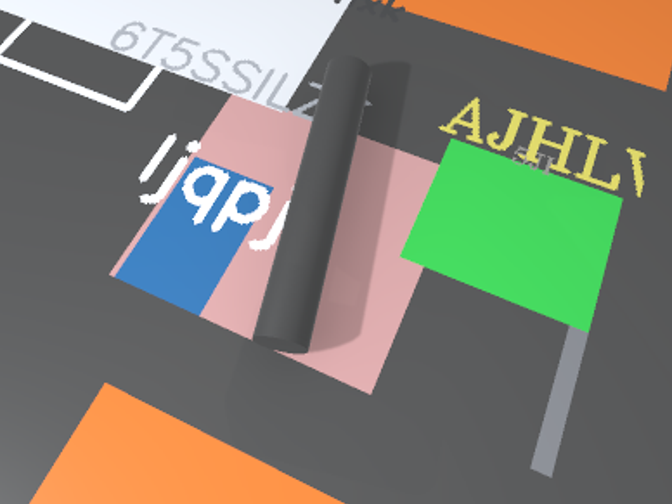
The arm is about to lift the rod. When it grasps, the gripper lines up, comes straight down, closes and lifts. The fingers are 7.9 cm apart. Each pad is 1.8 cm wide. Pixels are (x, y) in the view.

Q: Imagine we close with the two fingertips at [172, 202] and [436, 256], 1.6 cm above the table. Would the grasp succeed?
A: No
